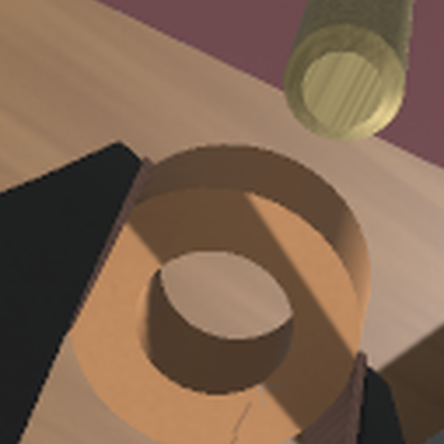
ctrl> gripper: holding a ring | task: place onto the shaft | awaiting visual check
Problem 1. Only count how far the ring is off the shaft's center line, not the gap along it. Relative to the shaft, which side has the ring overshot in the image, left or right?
Left
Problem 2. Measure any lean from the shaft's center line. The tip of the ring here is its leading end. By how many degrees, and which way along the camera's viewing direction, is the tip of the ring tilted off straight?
3.3° toward the camera
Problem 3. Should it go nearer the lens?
Yes
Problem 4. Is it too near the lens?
No
